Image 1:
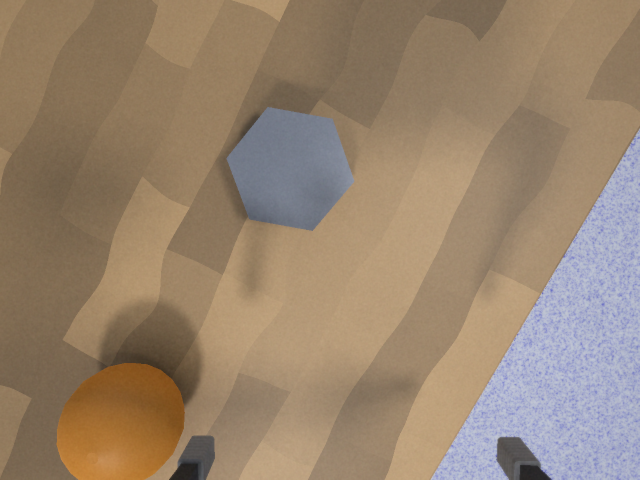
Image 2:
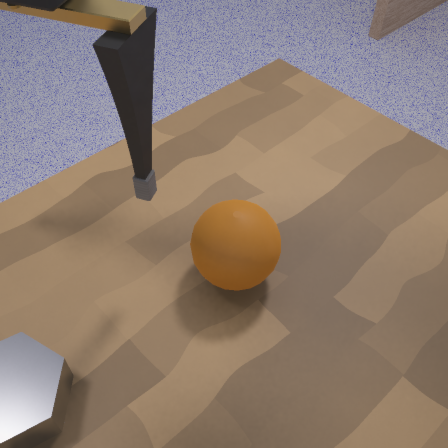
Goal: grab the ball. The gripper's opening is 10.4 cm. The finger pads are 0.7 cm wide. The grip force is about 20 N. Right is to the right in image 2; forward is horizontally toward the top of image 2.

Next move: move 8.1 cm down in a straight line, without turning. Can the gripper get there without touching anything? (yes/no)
no
